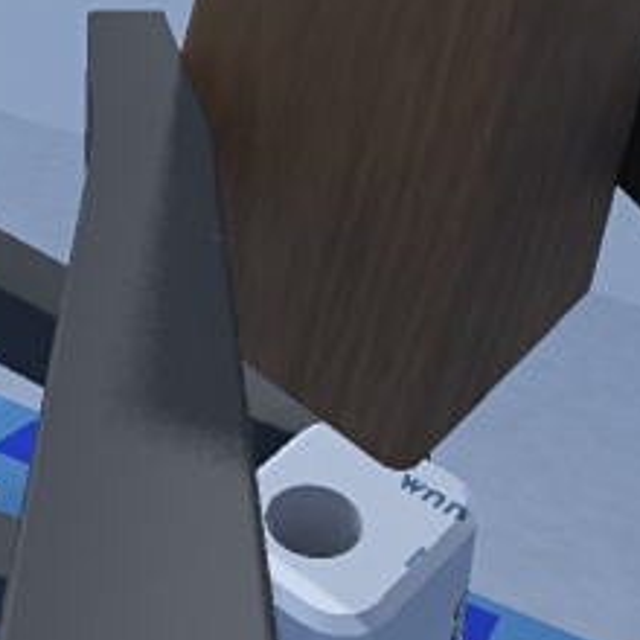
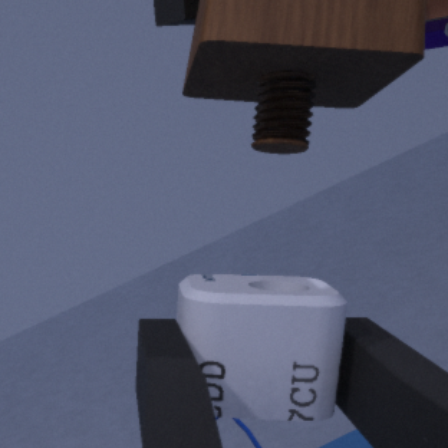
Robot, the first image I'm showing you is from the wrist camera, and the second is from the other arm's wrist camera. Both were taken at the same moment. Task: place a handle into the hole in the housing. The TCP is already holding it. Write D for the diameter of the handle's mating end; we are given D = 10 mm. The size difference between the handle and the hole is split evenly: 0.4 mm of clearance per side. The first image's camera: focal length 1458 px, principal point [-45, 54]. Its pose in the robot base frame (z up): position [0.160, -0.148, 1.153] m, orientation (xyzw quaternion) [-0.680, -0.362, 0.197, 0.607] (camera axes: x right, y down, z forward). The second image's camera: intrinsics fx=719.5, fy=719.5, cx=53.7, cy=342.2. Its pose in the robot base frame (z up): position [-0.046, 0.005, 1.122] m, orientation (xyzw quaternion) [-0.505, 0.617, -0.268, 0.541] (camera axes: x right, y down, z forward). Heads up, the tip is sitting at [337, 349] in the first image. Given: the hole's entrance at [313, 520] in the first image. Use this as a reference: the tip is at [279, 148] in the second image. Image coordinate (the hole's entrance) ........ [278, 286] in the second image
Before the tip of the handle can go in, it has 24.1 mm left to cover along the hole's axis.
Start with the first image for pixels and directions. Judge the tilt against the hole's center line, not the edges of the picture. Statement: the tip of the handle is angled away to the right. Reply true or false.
false

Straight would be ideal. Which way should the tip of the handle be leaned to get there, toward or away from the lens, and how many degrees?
Toward the lens, 9°

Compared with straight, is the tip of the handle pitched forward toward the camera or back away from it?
The tip is pitched back away from the camera.

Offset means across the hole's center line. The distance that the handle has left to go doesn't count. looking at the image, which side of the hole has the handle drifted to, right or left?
right

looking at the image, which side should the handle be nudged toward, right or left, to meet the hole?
left

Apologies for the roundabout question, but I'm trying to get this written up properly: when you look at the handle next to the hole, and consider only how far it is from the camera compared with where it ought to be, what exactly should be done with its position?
Move it closer to the camera

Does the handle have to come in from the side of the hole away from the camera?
Yes
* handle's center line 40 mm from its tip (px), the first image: [412, 56]
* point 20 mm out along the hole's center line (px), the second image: [289, 173]
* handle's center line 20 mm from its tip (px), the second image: [293, 30]
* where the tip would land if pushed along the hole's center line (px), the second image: [266, 285]
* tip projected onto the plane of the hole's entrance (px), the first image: [328, 512]

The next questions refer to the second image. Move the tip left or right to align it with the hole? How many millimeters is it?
right, 2.1 mm

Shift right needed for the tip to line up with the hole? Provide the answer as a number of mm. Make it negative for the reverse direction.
2.1

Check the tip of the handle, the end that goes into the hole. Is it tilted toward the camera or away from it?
Toward the camera

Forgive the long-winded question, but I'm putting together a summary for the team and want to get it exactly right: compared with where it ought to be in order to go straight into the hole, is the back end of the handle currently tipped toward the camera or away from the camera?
Away
